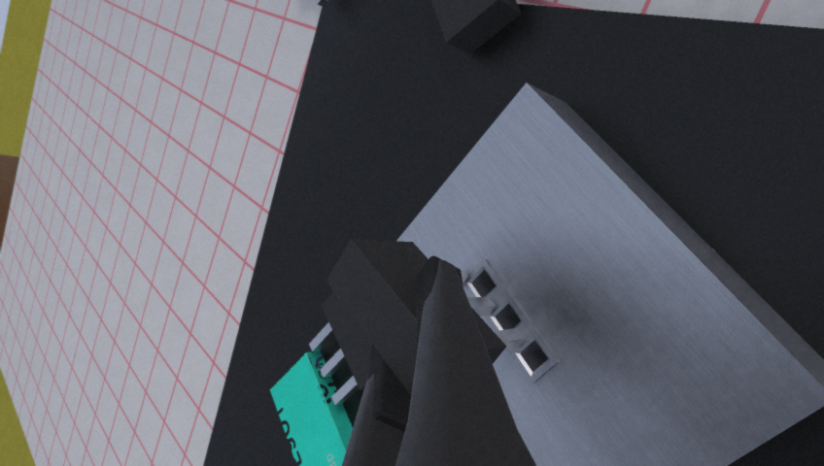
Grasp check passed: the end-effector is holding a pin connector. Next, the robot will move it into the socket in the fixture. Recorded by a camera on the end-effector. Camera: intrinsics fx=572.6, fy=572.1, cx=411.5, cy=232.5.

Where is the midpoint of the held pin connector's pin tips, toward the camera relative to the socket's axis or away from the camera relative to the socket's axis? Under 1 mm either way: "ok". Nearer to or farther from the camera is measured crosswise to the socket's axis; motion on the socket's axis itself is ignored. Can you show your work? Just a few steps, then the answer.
Tip at [487, 305], socket at [506, 318]
Gap along the axis ≈ 0.6 mm
Pushed straight in, it lands at [489, 305]
Its miss has a component of 15.9 px away from the camera
Scale that way ≈ 3.11 px/mm
Offset = 15.9 / 3.11 = 5.1 mm
Answer: away

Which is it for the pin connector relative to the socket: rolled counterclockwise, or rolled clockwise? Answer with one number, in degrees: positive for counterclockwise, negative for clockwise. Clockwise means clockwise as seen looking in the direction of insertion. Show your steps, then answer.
Across its tip, its midline runs from [456, 272] to [521, 342]
Matched to the socket, that would run from [460, 267] to [517, 347]
So it's rolled about 8° counterclockwise
Answer: 8

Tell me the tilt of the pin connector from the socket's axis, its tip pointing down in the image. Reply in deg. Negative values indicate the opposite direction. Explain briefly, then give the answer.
Tip at [487, 305]
30 mm back along its center line: [416, 312]
If it were straight, that would be at [414, 308]
The difference has a component of 3.4 px down in the image
At about 4.32 px/mm, that's 3.4 / 4.32 = 0.8 mm
Its back end leans asin(0.8 / 30) = 2° that way, so its tip points up in the image
Answer: -2

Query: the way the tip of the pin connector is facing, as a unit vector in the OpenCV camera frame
[0.66, 0.05, 0.75]

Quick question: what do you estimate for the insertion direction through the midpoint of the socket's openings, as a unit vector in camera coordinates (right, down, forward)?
[0.67, 0.07, 0.74]

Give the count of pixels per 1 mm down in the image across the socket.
3.8

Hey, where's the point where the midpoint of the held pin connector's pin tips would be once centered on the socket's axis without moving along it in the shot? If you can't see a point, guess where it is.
[504, 318]
